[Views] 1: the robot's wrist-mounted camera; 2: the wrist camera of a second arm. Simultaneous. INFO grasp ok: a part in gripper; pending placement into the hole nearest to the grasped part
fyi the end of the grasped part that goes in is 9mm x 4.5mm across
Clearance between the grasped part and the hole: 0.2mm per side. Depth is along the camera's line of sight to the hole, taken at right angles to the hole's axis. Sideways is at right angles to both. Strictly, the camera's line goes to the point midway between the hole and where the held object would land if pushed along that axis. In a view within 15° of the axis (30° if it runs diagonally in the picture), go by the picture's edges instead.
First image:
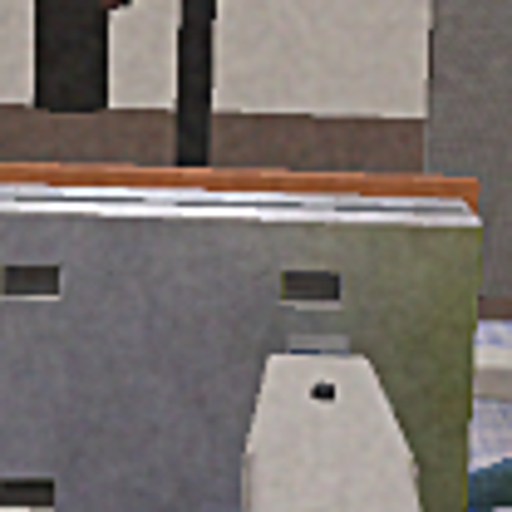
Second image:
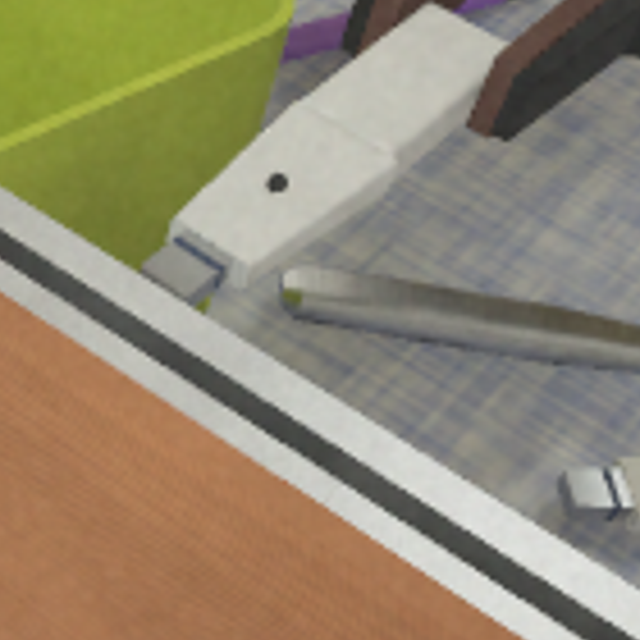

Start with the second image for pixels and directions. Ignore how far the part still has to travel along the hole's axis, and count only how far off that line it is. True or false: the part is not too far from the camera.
False

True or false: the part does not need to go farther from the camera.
True

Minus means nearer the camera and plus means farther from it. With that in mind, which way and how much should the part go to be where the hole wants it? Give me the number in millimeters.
-4 mm

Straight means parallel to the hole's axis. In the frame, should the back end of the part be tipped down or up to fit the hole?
up

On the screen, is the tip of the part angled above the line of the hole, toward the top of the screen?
Yes

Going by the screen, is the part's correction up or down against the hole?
The correction is up on the screen.

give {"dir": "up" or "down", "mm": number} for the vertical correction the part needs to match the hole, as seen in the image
{"dir": "up", "mm": 2}
